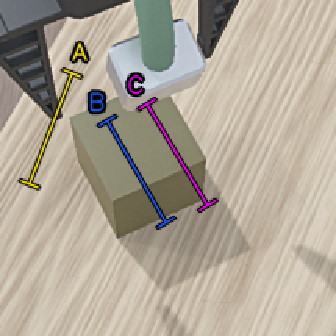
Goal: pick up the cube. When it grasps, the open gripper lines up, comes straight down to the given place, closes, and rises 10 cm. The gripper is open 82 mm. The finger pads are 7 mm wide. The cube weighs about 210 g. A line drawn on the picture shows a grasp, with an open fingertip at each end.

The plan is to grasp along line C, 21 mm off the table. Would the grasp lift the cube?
Yes.
